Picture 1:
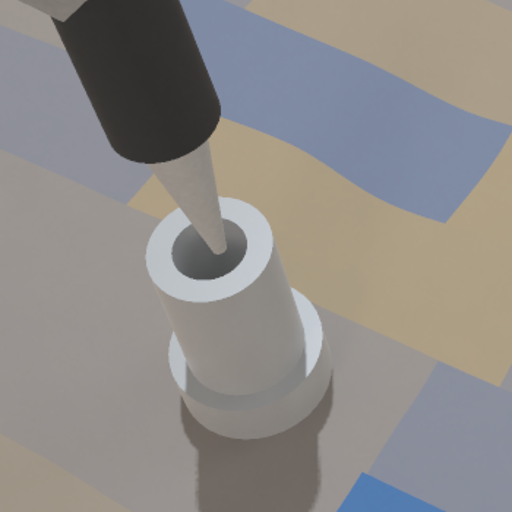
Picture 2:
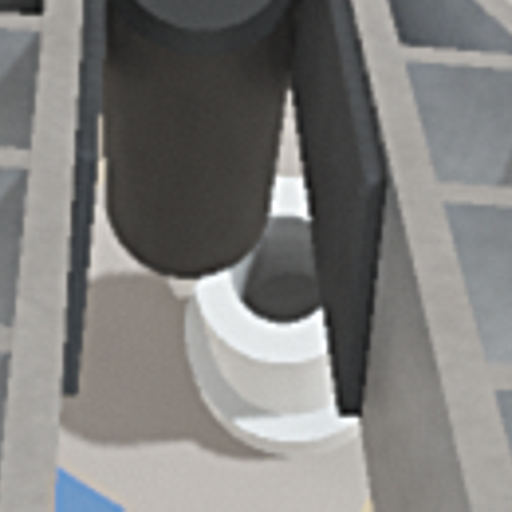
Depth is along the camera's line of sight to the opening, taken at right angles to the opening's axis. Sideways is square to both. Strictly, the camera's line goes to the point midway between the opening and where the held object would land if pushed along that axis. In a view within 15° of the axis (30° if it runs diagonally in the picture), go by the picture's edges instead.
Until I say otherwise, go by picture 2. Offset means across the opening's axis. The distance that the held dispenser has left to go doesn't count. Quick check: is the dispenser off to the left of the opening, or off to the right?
It's off to the left.

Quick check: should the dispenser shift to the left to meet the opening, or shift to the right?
It should shift to the right.

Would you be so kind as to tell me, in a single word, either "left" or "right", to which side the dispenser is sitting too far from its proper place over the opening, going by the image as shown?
left

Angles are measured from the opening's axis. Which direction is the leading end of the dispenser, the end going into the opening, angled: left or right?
left

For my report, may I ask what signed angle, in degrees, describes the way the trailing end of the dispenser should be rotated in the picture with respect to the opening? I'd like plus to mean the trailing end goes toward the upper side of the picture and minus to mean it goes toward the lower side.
-4°

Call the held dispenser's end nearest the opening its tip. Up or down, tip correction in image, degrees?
Up 4°

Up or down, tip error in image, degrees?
Down 4°

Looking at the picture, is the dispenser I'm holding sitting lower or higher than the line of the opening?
lower

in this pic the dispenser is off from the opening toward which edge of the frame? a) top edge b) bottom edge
b

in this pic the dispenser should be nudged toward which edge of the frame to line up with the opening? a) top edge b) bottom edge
a
